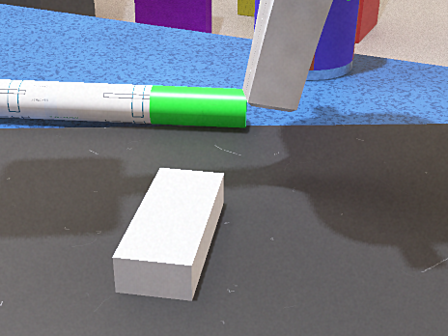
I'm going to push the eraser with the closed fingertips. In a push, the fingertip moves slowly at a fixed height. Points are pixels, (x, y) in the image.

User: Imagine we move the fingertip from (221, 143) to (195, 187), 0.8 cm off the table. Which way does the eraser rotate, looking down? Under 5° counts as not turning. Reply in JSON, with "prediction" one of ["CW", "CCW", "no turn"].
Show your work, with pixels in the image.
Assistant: In the image, it goes mostly down.
The center of mass is at (174, 227). Projected to the push's height, it's at (174, 222).
The push's line passes through the center of mass.
Pushing down, through the center of mass, slides it with almost no turn.
Answer: {"prediction": "no turn"}
